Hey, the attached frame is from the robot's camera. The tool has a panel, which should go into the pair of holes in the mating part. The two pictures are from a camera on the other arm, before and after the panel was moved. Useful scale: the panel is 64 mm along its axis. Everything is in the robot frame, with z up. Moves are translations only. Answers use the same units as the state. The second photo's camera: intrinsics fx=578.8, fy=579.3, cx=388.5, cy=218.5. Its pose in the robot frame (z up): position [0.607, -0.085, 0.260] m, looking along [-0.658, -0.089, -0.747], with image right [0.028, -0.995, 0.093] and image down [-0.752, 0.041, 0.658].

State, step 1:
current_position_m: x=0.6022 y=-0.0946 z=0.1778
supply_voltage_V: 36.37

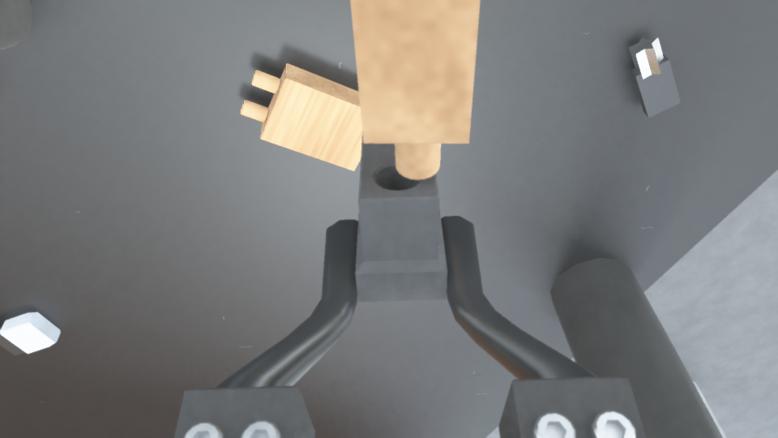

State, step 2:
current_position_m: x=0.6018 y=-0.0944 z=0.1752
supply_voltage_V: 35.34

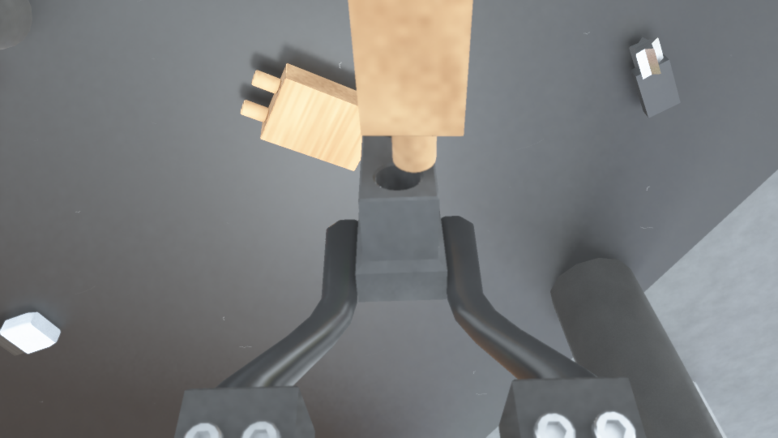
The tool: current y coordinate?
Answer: -0.0944 m
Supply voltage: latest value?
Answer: 35.34 V
